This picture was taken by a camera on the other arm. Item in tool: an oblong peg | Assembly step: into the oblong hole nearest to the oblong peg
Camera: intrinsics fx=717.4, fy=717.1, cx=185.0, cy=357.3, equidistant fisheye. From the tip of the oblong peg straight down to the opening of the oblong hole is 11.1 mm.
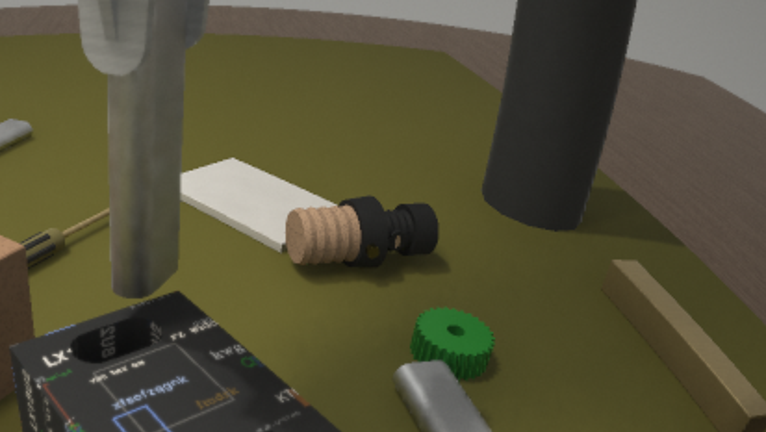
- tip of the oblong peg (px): (145, 276)
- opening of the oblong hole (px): (117, 339)
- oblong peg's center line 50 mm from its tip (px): (146, 106)
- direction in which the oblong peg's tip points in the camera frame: [-0.03, 0.79, 0.62]
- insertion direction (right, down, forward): [-0.03, 0.79, 0.62]
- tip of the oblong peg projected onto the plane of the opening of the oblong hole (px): (145, 308)
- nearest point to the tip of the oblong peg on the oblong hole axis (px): (116, 305)
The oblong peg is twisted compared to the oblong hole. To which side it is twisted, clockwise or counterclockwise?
Counterclockwise
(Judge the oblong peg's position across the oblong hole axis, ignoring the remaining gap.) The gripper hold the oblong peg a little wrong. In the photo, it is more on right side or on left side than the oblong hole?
Right side
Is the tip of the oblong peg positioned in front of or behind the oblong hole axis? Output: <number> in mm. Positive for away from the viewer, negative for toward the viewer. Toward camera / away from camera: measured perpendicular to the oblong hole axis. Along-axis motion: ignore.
14.8
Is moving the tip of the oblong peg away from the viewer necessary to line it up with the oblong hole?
no
